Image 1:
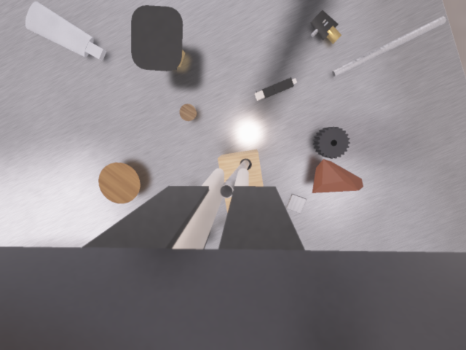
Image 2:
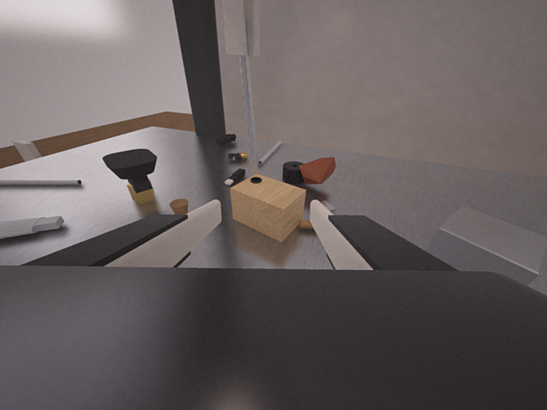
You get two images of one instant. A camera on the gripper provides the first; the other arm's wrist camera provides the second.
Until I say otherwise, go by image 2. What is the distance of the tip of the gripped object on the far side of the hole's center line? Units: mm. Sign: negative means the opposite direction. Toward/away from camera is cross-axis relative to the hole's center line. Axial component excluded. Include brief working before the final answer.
Leading end at [254, 172], hole at [256, 179]
Gap along the axis ≈ 7.5 mm
Pushed straight in, it lands at [254, 178]
Its miss has a component of 0.6 px to the far side
Scale that way ≈ 0.4 px/mm
Offset = 0.6 / 0.4 = 1.5 mm
Answer: 1.5

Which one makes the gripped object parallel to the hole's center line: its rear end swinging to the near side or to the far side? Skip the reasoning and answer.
Far side

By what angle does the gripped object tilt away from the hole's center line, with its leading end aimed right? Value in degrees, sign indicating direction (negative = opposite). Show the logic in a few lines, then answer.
Leading end at [254, 172]
50 mm back along its center line: [250, 126]
If it were straight, that would be at [253, 125]
The difference has a component of 2.9 px left
At about 1.03 px/mm, that's 2.9 / 1.03 = 2.8 mm
Its rear end leans asin(2.8 / 50) = 3° that way, so its leading end points right
Answer: 3
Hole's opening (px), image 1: [245, 164]
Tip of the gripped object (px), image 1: [245, 163]
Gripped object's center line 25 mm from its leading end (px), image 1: [243, 166]
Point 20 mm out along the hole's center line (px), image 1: [245, 167]
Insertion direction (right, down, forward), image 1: [0.03, -0.17, 0.99]
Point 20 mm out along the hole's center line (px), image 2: [255, 162]
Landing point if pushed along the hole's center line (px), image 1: [245, 162]
